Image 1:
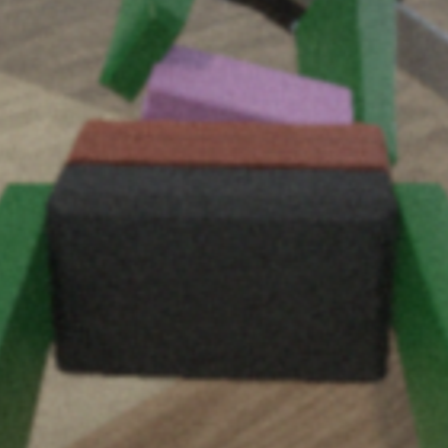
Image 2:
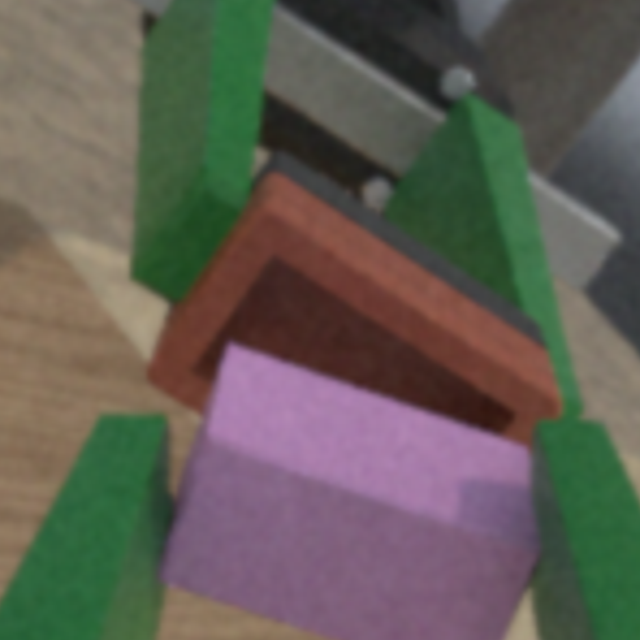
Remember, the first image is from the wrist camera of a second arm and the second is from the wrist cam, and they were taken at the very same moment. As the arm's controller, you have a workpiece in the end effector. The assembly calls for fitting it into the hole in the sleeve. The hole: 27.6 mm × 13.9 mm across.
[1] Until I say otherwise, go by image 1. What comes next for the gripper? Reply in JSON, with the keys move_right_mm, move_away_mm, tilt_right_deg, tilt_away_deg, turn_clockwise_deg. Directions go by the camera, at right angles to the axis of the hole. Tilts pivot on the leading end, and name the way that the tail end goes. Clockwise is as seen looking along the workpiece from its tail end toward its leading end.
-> {"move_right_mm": 0.0, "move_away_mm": -0.1, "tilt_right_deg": 0, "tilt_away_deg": 0, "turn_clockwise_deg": 14}
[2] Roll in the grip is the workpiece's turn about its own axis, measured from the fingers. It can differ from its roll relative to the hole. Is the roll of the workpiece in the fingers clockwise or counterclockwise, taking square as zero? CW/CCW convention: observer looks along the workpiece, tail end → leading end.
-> Clockwise
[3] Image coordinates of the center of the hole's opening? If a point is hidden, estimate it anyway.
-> (231, 205)
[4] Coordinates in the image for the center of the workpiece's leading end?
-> (238, 158)
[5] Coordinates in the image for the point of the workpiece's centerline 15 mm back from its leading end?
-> (244, 119)
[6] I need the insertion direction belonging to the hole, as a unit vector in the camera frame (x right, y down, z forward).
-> [-0.06, 0.24, -0.97]
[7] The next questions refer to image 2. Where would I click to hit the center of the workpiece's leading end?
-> (352, 460)
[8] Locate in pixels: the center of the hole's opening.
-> (354, 393)
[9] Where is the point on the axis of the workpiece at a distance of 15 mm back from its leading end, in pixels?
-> (349, 536)
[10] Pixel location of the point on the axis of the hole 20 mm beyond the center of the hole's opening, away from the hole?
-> (352, 479)
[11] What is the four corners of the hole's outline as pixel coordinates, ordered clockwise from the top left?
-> (272, 253), (518, 414), (432, 525), (189, 371)
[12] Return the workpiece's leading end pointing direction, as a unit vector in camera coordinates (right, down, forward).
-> [0.00, -0.26, 0.97]
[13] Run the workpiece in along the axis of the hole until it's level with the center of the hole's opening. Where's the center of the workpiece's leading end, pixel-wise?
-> (354, 394)
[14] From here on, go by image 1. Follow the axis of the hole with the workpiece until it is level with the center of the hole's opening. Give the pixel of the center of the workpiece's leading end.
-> (231, 206)
